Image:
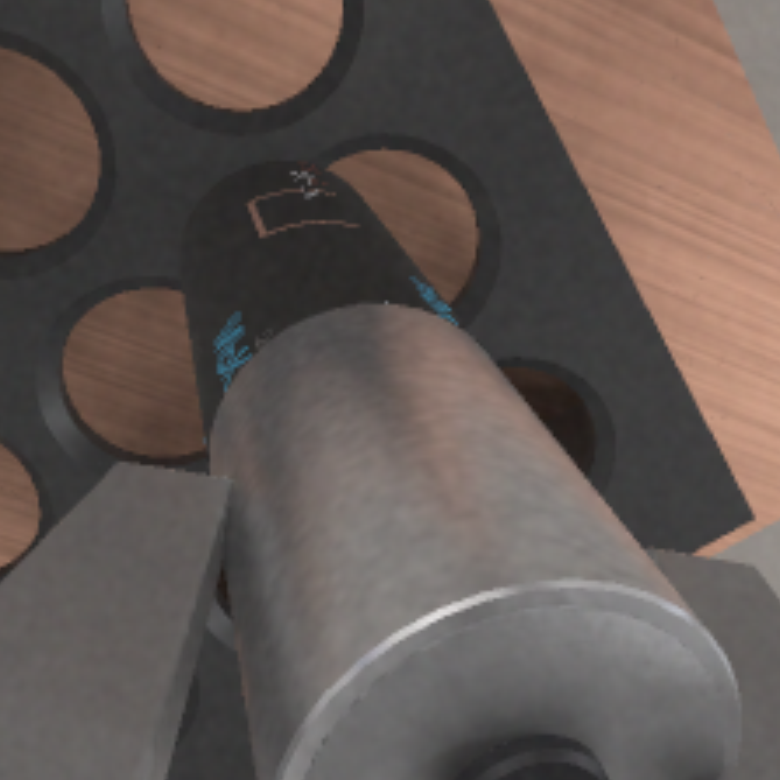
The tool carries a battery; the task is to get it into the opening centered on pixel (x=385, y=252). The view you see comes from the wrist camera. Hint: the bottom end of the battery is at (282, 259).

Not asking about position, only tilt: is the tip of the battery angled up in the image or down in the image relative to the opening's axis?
up
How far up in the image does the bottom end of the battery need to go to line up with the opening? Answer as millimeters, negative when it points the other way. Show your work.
Tip at (282, 259), opening at (385, 252)
Gap along the axis ≈ 11.5 mm
Pushed straight in, it lands at (283, 228)
Its miss has a component of 26.7 px up in the image
Scale that way ≈ 9.62 px/mm
Offset = 26.7 / 9.62 = 2.8 mm
Answer: -2.8
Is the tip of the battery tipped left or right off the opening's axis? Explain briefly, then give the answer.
Tip at (282, 259)
50 mm back along its center line: (418, 568)
If it were straight, that would be at (272, 545)
The difference has a component of 145.9 px right
At about 21.0 px/mm, that's 145.9 / 21.0 = 6.9 mm
Its tail end leans asin(6.9 / 50) = 8° that way, so its tip points left
Answer: left
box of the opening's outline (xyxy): [285, 153, 483, 345]
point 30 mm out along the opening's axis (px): (417, 355)
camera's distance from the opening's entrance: 11.0 cm
